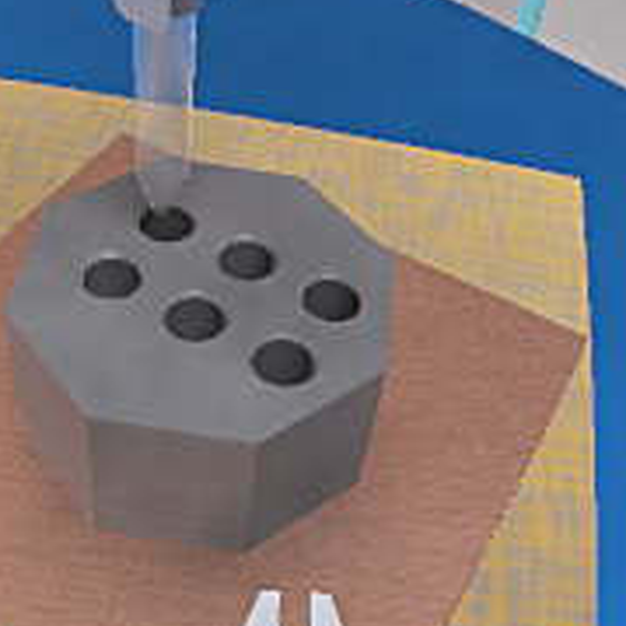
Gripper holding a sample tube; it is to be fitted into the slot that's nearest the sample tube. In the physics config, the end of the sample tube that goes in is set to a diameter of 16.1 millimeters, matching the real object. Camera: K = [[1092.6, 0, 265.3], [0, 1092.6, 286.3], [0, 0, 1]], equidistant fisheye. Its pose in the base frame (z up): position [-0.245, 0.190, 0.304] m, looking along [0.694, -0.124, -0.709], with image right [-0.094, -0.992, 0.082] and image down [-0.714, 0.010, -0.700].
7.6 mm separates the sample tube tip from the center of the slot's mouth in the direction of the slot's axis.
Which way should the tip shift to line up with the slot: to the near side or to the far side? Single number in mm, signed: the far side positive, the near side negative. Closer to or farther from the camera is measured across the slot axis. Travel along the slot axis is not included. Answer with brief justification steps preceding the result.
Tip at (160, 210), slot at (166, 219)
Gap along the axis ≈ 7.6 mm
Pushed straight in, it lands at (160, 228)
Its miss has a component of 9.3 px to the near side
Scale that way ≈ 2.16 px/mm
Offset = 9.3 / 2.16 = 4.3 mm
Final answer: 4.3
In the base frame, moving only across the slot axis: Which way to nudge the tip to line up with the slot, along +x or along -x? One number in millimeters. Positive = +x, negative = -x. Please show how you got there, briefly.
Move right ≈ 2.0 mm, along [-0.04, -1.00, 0.00]
Move to the far side ≈ 4.3 mm, along [1.00, -0.04, 0.00]
x: 2.0 × -0.04 + 4.3 × 1.0 = 4.2 mm
Final answer: 4.2
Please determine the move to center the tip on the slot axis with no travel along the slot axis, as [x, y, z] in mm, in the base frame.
[4.2, -2.1, 0.0]
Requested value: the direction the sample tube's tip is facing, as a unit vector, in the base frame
[0.00, 0.00, -1.00]
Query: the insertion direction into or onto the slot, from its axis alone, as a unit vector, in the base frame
[0.00, 0.00, -1.00]
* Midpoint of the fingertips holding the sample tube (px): (170, 3)
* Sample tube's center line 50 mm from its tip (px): (163, 74)
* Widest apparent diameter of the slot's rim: 55 px
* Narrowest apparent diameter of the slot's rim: 37 px
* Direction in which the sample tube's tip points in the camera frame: [-0.08, 0.70, 0.71]
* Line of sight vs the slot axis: 48 deg
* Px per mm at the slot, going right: 3.2
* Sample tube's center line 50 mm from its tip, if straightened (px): (163, 74)
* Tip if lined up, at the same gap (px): (167, 201)
